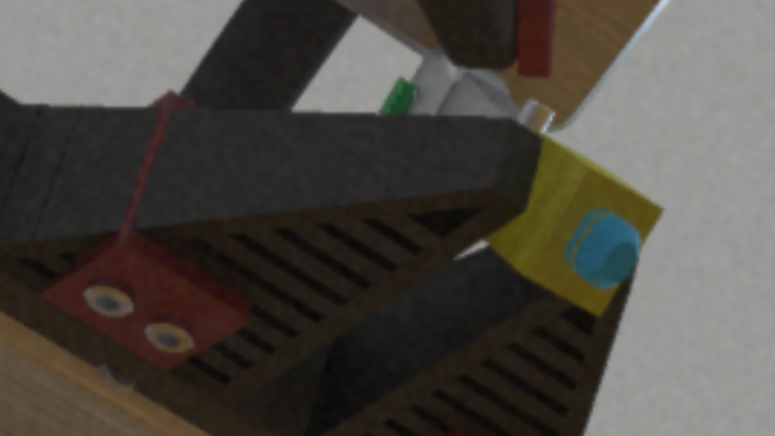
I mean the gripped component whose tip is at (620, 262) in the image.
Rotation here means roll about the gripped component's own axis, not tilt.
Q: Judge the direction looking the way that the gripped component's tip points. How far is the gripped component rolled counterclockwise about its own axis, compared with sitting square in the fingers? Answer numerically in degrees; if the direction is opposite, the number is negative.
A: -4

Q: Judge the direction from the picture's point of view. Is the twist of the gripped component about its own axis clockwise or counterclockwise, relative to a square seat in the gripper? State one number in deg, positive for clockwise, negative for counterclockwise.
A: -4

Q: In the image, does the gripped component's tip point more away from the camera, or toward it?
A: Toward

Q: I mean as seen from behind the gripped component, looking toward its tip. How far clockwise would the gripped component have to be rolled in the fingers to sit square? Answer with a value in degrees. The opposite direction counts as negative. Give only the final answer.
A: -4

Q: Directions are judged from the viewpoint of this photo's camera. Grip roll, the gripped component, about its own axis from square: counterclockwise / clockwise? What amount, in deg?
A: Counterclockwise, 4 degrees
